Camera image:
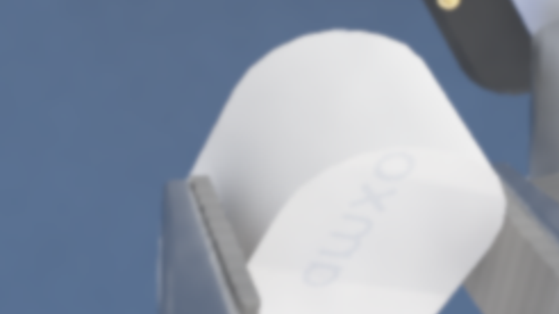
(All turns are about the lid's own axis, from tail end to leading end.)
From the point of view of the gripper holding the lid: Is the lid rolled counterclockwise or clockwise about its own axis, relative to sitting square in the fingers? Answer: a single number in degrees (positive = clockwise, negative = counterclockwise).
+17
